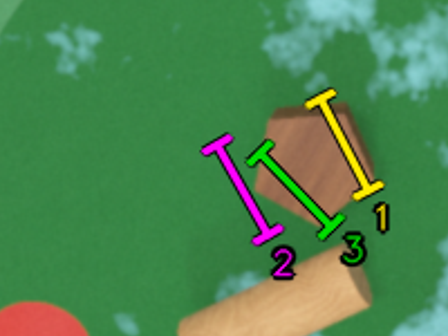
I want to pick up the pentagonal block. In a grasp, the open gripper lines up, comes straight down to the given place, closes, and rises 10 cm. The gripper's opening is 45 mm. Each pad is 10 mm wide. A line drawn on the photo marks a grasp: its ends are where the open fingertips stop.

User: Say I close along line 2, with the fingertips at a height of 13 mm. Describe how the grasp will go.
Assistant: The fingers miss it, and close on air.
